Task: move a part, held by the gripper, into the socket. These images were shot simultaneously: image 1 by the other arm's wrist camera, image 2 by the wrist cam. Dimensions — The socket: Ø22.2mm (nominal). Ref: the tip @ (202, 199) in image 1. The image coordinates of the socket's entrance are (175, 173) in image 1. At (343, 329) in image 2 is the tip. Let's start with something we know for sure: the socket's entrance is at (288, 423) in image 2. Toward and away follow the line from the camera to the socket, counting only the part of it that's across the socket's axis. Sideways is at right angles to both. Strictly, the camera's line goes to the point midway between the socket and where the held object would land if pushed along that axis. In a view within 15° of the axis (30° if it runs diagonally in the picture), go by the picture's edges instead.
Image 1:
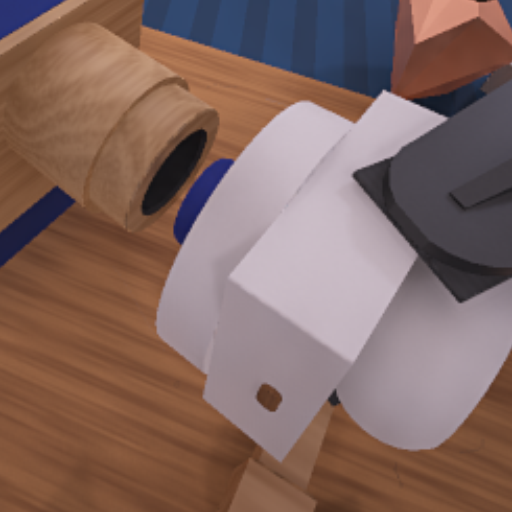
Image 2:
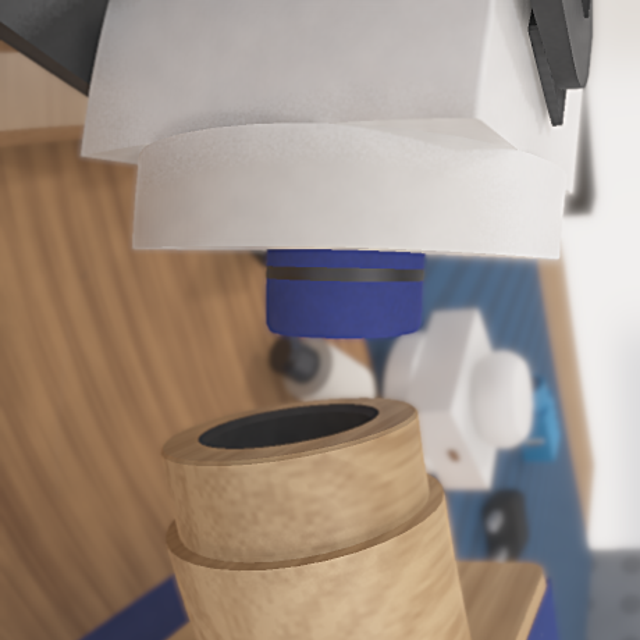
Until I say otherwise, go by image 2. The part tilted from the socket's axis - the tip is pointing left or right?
left
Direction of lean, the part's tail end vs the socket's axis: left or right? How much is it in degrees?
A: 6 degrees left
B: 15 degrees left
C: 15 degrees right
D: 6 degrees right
D
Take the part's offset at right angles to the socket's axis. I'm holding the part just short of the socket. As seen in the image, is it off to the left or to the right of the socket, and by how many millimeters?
To the right, 8.6 mm
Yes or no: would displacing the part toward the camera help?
Yes
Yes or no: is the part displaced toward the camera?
No
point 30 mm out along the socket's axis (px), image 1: (286, 252)
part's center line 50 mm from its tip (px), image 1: (444, 351)
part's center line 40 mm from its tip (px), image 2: (373, 21)
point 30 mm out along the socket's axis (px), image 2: (269, 180)
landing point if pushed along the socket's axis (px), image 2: (352, 412)
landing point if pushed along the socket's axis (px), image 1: (162, 170)
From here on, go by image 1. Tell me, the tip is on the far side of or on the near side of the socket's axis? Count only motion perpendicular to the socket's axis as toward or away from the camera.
near side
